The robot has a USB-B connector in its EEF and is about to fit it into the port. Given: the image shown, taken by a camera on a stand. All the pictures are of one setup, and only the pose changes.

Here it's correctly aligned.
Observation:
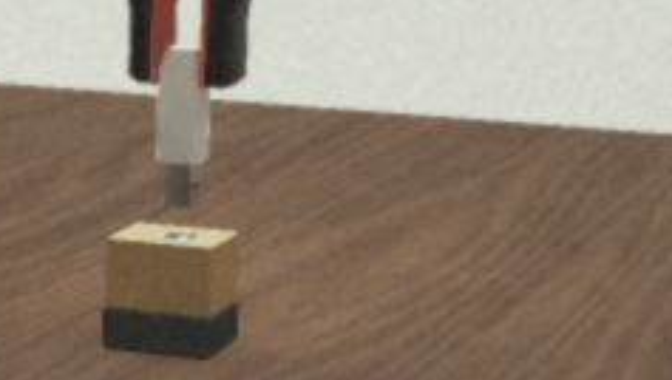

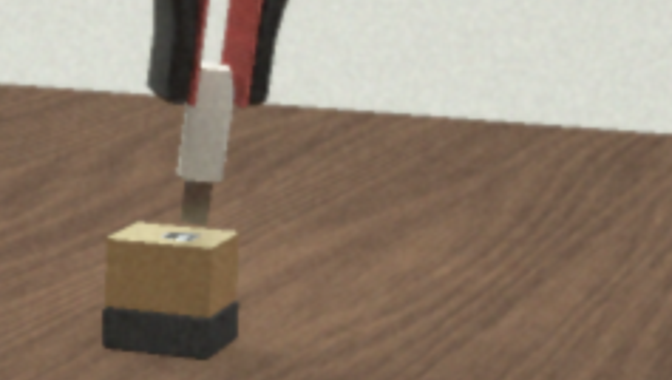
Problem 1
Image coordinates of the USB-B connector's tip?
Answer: [193, 220]

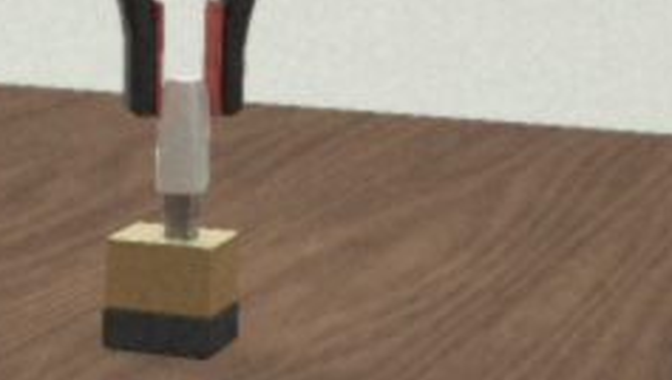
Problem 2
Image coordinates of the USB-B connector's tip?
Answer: [180, 235]

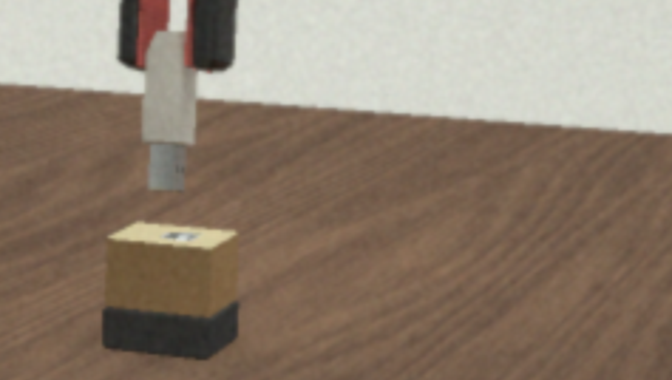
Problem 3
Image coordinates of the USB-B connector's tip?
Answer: [165, 191]

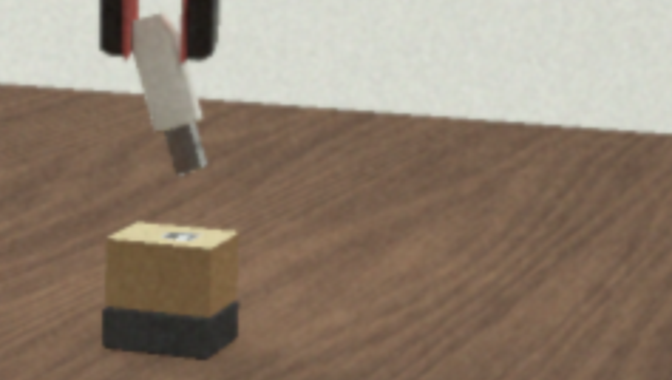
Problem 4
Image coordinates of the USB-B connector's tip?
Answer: [191, 170]

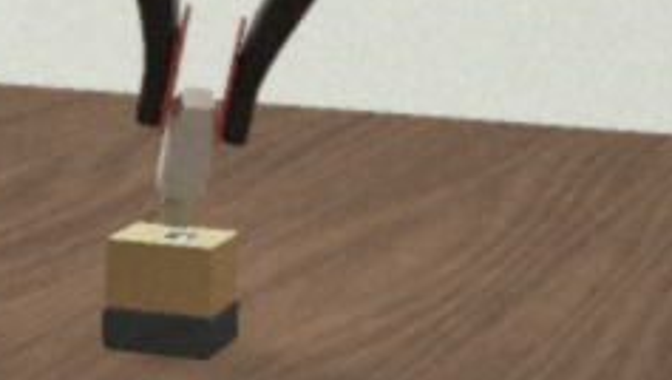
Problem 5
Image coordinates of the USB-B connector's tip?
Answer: [172, 218]

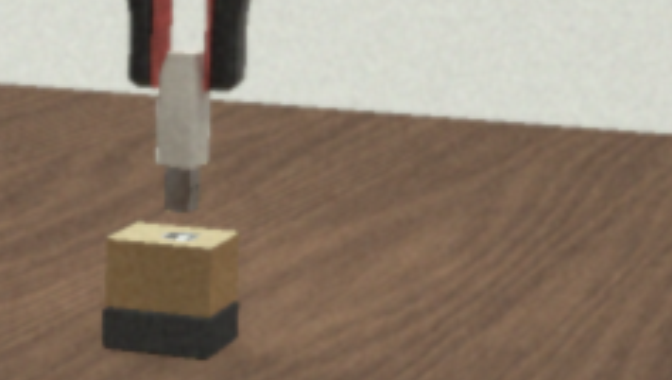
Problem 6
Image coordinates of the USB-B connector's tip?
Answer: [180, 209]

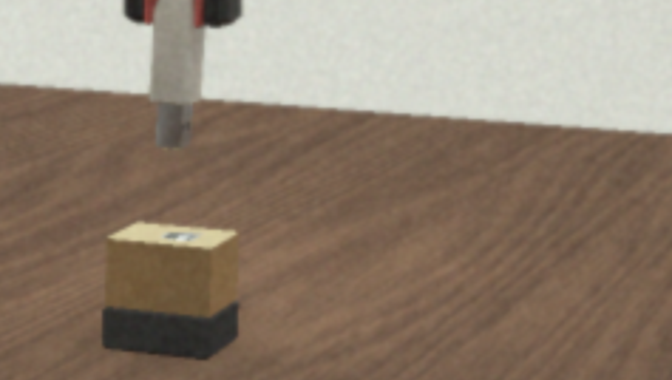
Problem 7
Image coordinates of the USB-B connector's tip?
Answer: [171, 146]
